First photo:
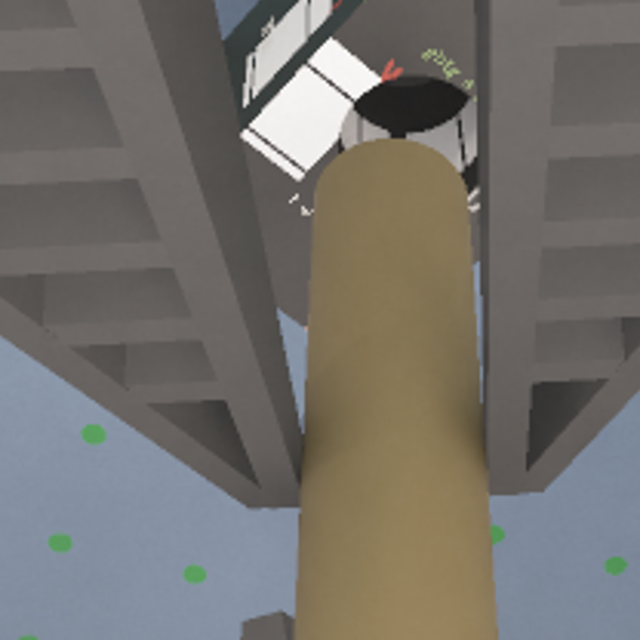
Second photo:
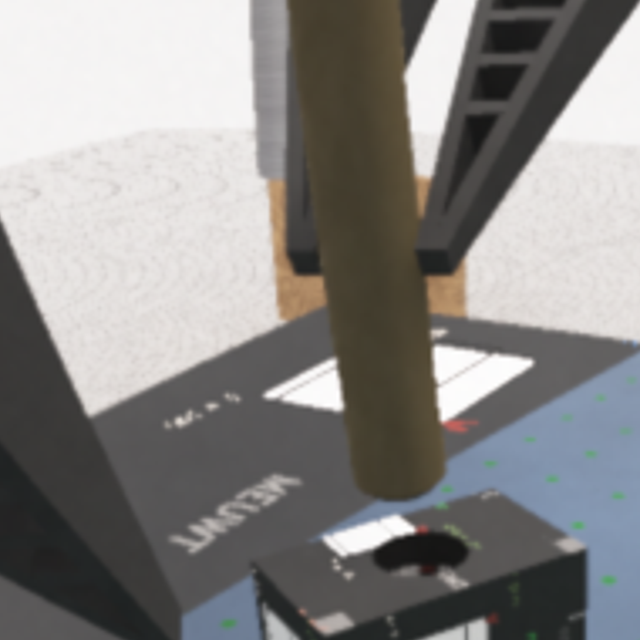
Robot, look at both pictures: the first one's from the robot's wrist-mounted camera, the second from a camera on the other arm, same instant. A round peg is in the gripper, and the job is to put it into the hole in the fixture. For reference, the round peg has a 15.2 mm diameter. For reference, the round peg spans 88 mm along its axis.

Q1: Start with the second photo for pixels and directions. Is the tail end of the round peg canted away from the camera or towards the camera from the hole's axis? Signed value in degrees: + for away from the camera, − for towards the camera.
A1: -6
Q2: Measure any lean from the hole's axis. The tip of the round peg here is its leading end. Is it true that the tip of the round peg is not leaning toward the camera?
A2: Yes
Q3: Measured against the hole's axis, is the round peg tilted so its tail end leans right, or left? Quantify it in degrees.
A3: Left, 4°
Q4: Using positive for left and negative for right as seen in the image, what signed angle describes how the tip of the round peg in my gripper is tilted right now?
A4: -4°
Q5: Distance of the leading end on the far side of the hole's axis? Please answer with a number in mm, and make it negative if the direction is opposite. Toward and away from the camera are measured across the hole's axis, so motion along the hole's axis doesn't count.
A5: 2
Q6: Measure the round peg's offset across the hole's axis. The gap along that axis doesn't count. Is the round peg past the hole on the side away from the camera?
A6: Yes
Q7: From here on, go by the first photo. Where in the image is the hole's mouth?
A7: (414, 146)
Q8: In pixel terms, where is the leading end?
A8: (391, 192)
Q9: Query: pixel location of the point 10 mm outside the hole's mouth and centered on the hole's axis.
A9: (418, 189)
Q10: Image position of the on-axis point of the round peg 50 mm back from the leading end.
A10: (395, 547)
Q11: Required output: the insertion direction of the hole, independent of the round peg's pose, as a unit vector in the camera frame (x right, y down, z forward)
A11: [-0.10, -0.54, 0.83]
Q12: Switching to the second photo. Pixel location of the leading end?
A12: (401, 484)
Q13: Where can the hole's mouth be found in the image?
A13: (420, 552)
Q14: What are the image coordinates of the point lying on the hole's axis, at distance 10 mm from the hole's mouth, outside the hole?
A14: (417, 497)
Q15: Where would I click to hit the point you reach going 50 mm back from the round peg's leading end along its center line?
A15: (363, 185)
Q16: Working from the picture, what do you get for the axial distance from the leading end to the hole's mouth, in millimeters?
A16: 12 mm
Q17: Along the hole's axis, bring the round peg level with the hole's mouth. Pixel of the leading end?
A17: (405, 549)
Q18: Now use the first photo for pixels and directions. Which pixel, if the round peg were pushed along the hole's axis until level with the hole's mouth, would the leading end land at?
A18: (388, 141)
